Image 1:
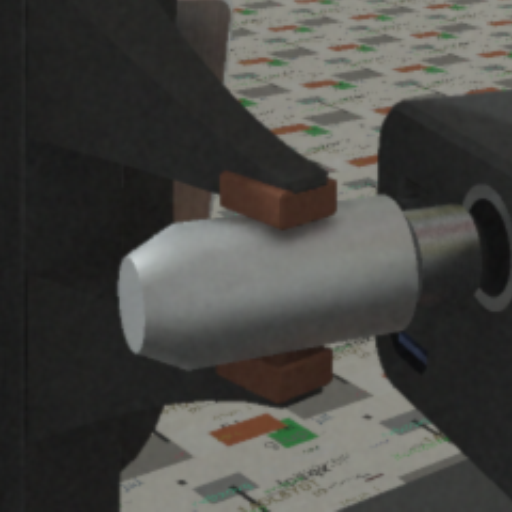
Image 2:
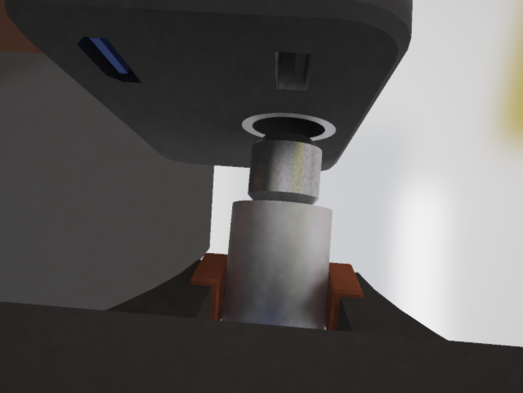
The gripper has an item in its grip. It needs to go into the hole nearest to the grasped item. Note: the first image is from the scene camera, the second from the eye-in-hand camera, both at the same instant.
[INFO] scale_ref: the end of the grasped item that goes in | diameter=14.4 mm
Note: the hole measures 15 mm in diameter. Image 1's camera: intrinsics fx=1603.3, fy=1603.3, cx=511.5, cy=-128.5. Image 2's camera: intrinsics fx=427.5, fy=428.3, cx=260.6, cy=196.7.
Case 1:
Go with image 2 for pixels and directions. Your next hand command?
It's lined up and straight, so guide it straight in.
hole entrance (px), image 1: (487, 247)
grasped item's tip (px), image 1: (472, 249)
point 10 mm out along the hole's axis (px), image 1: (429, 256)
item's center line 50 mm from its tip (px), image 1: (151, 301)
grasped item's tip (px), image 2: (287, 139)
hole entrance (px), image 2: (288, 128)
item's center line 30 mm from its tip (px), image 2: (275, 288)
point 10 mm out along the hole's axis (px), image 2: (284, 176)
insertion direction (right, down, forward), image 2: [0.08, -0.99, 0.13]
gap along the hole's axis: 2.5 mm
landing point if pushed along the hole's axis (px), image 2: (288, 128)
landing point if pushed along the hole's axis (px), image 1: (486, 246)
